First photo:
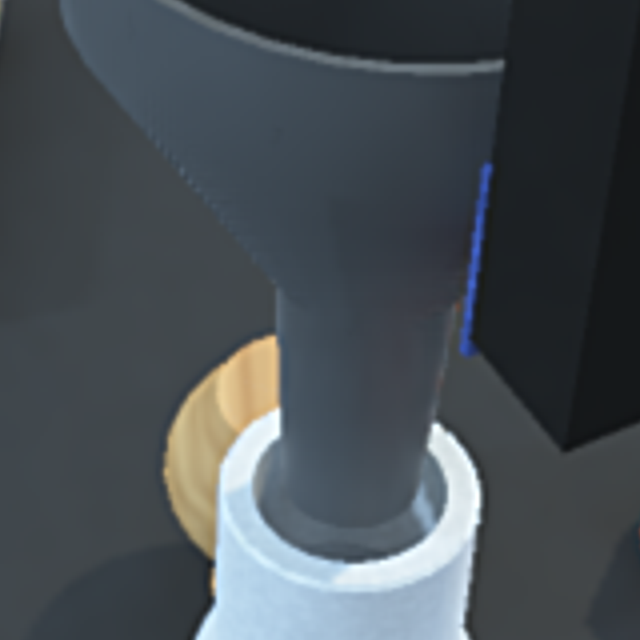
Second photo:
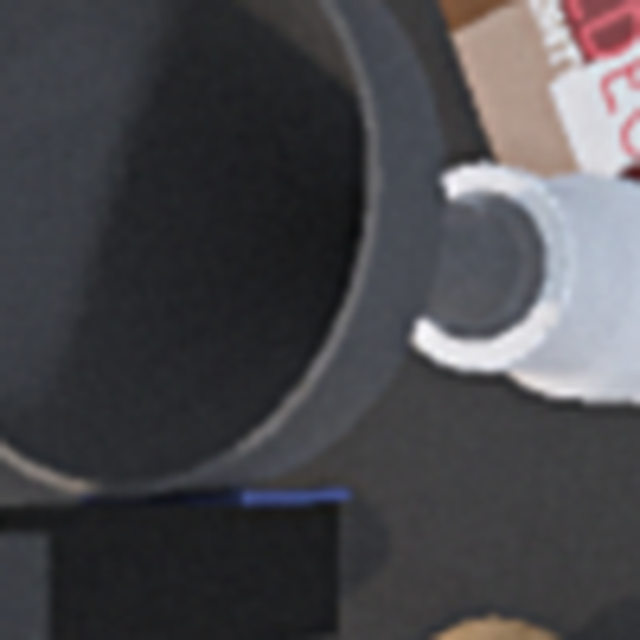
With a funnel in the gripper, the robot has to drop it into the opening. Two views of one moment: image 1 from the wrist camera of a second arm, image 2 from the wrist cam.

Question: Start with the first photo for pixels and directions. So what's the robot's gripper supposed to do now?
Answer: It's lined up and straight, so guide it straight in.
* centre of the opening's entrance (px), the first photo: [350, 487]
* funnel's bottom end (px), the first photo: [351, 475]
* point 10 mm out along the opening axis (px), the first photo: [357, 400]
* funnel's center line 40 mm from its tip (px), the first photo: [384, 83]
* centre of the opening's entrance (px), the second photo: [476, 266]
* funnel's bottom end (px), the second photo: [470, 265]
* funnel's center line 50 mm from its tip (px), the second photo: [186, 210]
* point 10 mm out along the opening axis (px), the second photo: [431, 257]
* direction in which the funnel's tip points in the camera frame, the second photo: [0.54, 0.03, 0.84]
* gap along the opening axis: 1.4 mm
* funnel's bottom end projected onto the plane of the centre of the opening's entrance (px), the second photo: [476, 266]
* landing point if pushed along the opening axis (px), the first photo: [350, 487]
